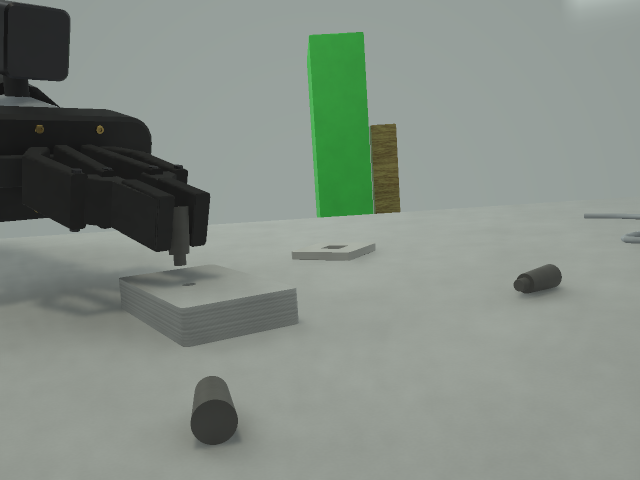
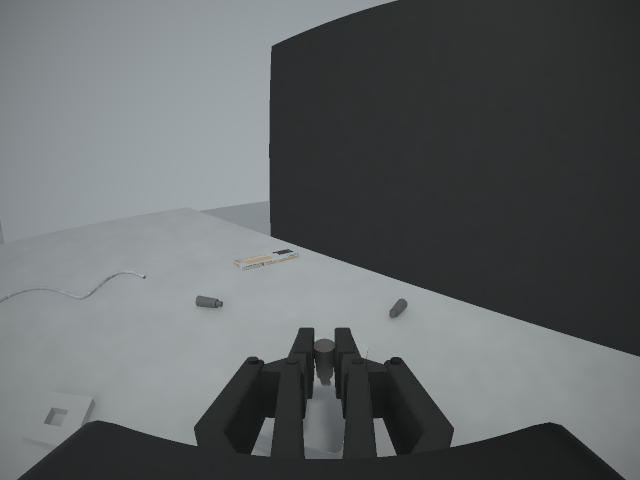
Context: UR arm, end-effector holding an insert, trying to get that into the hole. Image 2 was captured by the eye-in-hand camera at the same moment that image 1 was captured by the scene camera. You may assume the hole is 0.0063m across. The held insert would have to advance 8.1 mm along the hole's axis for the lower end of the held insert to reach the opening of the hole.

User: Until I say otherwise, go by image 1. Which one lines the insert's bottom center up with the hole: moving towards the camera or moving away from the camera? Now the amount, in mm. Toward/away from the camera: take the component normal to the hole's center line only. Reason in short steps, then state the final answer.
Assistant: Image 1: bottom at (180, 265), hole at (188, 284)
Image 2: bottom at (325, 380), hole at (326, 382)
Let g be the gap along the axis, d the offset away from image 1's camera, and s the offset to the right in image 1
s ≈ -3.0 mm
In image 1 it looks 9.0 mm out along the axis: 0.98 g + 0.17 d = 9.0
In image 2 it looks 1.2 mm out along the axis: 0.72 g - 0.59 d + 0.37 s = 1.2
Solving: g = 8.1 mm, d = 6.0 mm
Answer: towards, 6.0 mm
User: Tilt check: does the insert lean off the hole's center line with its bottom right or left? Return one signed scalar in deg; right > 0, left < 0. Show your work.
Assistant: Bottom at (180, 265)
20 mm back along its center line: (176, 221)
If it were straight, that would be at (176, 221)
The difference has a component of 0.4 px right
At about 2.27 px/mm, that's 0.4 / 2.27 = 0.2 mm
Its tail end leans asin(0.2 / 20) = 1° that way, so its bottom points left
Answer: -1
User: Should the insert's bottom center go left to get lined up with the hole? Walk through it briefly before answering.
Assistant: Bottom at (180, 265), hole at (188, 284)
Gap along the axis ≈ 8.1 mm
Pushed straight in, it lands at (181, 282)
Its miss has a component of 6.9 px left
Scale that way ≈ 2.27 px/mm
Offset = 6.9 / 2.27 = 3.0 mm
Answer: no
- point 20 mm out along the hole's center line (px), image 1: (185, 240)
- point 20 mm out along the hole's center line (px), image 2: (326, 357)
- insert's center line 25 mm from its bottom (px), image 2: (324, 347)
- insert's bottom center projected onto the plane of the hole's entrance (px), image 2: (324, 390)
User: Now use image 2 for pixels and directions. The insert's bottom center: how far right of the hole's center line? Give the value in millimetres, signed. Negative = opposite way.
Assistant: -0.6
